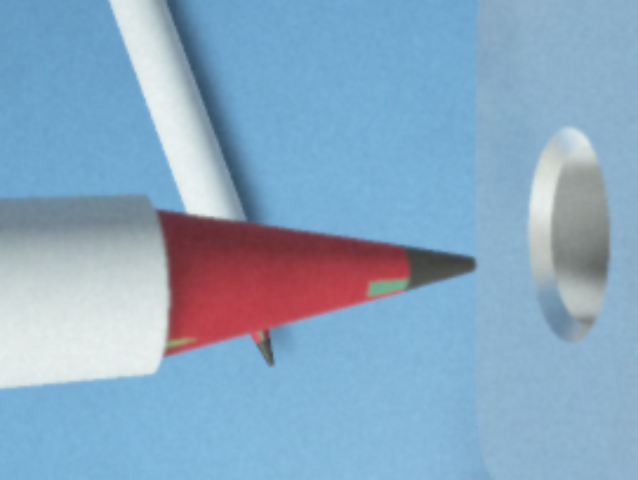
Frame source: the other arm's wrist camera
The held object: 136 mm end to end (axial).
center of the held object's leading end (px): [472, 264]
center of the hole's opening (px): [565, 234]
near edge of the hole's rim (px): [601, 233]
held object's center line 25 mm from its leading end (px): [89, 286]
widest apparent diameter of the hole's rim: 178 px
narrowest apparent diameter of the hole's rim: 67 px
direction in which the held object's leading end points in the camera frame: [0.89, -0.03, 0.45]
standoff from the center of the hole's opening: 6.3 mm
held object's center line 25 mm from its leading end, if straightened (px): [82, 270]
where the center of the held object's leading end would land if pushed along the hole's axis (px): [561, 262]
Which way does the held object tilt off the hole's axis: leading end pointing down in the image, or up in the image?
up
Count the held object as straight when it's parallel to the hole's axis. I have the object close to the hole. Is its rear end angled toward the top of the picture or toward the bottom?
Bottom
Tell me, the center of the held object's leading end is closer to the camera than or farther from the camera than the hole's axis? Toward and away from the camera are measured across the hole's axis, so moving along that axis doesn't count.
farther
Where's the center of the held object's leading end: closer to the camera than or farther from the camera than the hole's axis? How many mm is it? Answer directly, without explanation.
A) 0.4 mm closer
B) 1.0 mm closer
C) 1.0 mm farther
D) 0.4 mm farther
C
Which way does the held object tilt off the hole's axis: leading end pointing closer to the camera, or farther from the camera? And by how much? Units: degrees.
farther, 11°
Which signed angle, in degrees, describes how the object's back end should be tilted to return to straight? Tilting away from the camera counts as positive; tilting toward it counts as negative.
+11°
